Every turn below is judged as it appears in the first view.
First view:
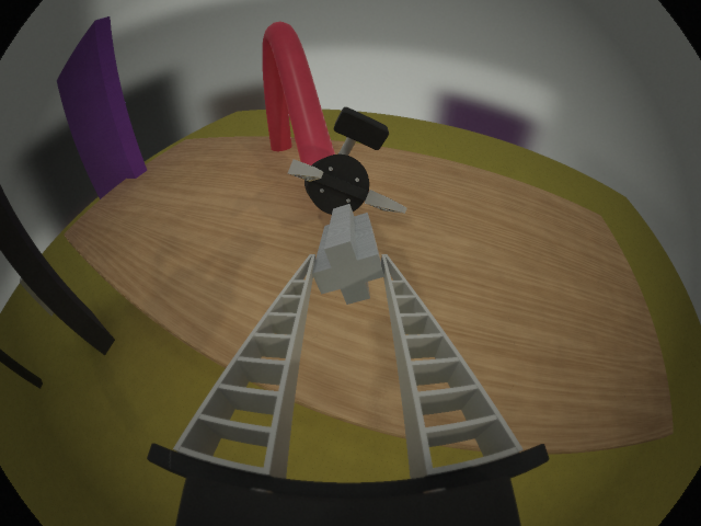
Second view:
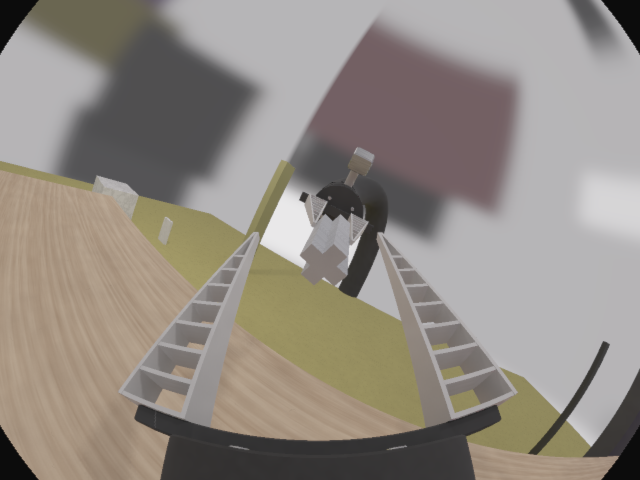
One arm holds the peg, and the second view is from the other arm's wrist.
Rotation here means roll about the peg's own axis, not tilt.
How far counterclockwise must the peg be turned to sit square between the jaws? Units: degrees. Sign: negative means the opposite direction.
-18.4

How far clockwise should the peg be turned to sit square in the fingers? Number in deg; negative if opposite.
18.4
